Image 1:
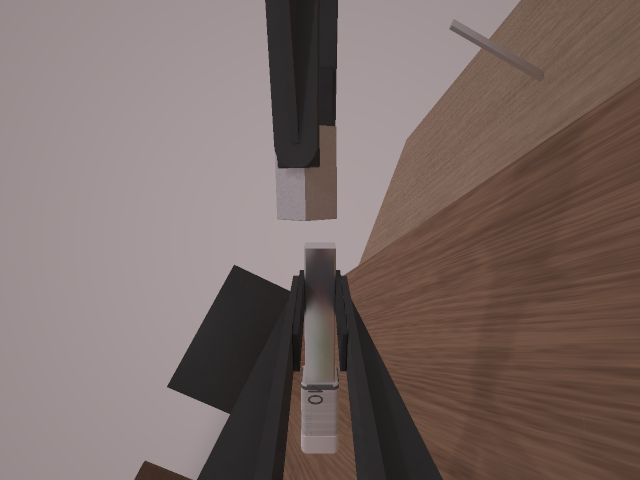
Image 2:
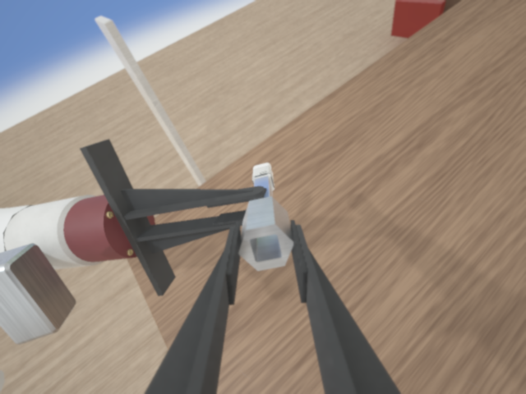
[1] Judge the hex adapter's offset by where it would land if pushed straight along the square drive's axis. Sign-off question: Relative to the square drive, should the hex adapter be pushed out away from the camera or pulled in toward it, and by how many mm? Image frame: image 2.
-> Out away from the camera, 5.2 mm
